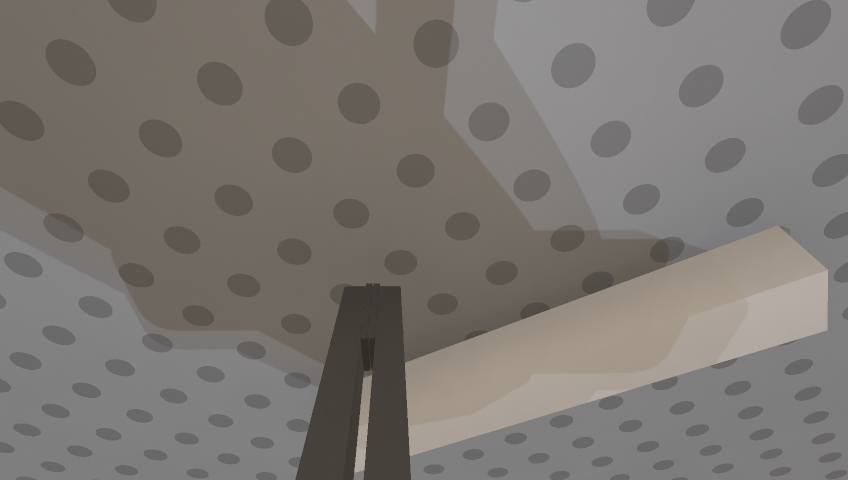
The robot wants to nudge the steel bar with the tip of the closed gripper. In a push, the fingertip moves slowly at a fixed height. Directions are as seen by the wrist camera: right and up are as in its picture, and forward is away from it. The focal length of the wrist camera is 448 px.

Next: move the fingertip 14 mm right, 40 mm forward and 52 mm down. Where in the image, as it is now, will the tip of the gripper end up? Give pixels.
(426, 430)

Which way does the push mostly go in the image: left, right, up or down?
down

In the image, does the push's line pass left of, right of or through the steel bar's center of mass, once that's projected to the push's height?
Left of it

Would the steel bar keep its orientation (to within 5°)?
No

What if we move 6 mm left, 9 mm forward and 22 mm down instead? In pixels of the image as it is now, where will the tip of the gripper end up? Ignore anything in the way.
(358, 372)

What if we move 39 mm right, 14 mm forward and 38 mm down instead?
(510, 421)
